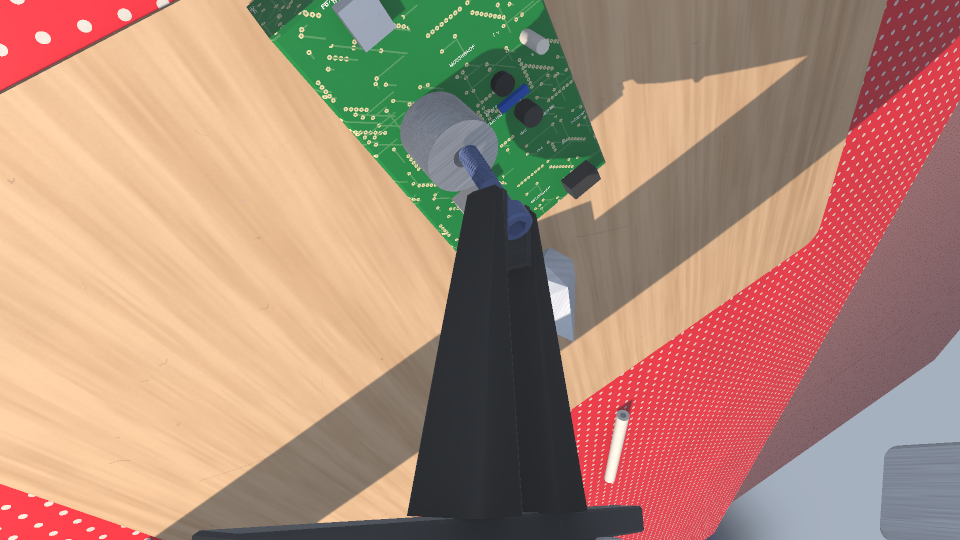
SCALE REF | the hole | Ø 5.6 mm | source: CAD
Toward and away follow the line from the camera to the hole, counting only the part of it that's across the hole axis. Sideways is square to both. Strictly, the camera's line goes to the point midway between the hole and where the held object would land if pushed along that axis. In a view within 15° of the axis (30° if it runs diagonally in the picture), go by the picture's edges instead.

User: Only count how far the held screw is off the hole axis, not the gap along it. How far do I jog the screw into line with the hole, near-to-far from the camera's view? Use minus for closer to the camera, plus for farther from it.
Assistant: +2.4 mm

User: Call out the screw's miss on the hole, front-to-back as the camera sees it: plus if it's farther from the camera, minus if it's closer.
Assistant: -2.4 mm

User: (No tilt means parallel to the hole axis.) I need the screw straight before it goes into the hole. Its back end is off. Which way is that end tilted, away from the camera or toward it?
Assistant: Away from the camera.

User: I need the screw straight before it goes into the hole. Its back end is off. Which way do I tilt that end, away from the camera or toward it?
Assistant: Toward the camera.

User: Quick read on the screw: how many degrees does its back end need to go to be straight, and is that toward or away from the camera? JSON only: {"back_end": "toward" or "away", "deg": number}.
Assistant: {"back_end": "toward", "deg": 2.5}

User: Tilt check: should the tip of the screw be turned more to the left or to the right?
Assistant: left
